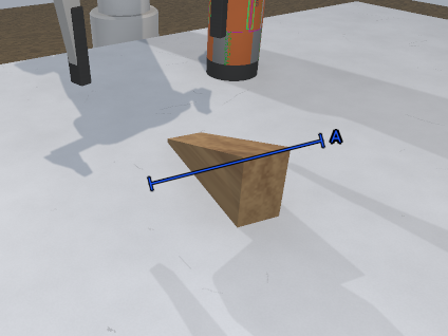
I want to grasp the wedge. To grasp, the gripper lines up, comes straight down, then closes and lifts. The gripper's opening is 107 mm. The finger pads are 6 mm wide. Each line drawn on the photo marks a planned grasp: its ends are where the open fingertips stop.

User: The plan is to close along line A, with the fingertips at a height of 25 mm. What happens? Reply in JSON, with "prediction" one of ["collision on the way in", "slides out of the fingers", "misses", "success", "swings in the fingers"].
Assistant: {"prediction": "success"}
